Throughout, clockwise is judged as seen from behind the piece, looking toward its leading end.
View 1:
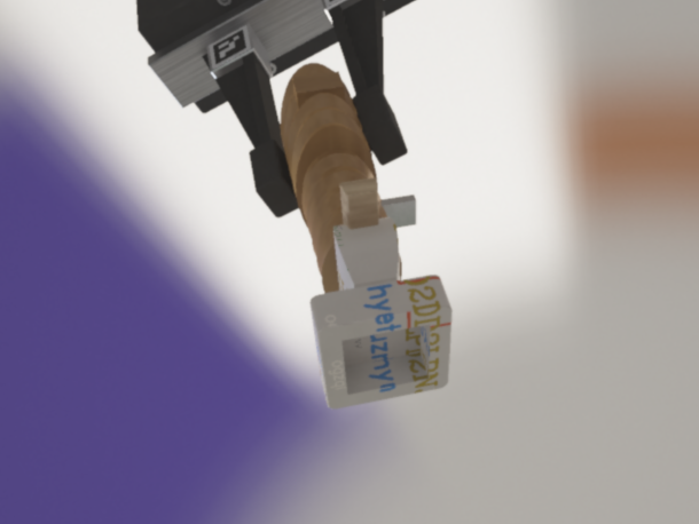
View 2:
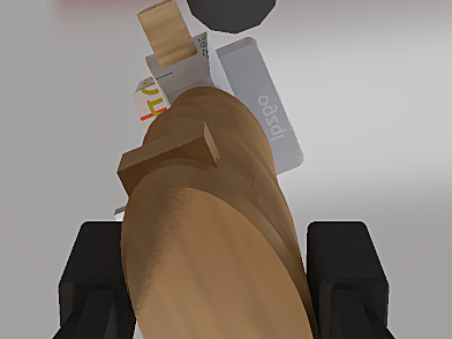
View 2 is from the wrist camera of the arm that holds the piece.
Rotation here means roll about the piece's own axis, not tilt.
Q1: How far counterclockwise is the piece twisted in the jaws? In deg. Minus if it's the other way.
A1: +22.9
